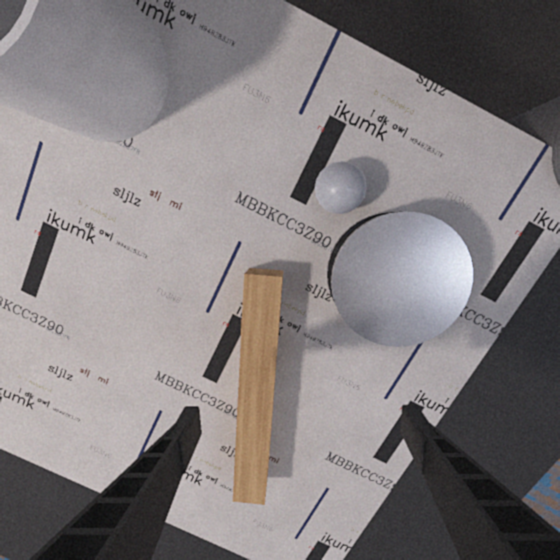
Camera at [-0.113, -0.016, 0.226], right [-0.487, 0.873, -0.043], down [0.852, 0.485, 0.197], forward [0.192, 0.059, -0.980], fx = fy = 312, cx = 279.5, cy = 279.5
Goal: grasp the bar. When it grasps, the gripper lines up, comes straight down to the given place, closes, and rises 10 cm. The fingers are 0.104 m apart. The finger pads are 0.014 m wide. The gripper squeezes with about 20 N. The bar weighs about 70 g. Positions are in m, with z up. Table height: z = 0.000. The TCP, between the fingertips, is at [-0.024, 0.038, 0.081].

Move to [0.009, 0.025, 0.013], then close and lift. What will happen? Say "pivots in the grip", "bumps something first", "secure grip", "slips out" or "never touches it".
secure grip

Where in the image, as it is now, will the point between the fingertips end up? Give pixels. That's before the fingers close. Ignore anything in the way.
[261, 389]
